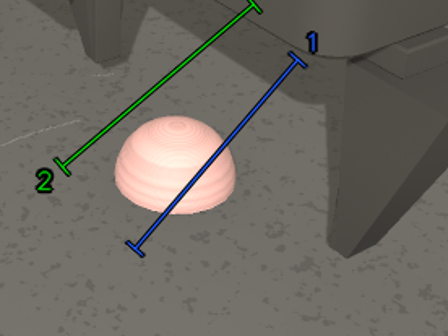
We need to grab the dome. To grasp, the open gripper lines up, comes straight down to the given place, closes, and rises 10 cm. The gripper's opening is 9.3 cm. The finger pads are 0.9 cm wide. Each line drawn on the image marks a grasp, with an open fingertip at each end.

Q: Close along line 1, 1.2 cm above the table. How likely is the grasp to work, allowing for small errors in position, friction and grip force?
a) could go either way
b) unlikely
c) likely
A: b
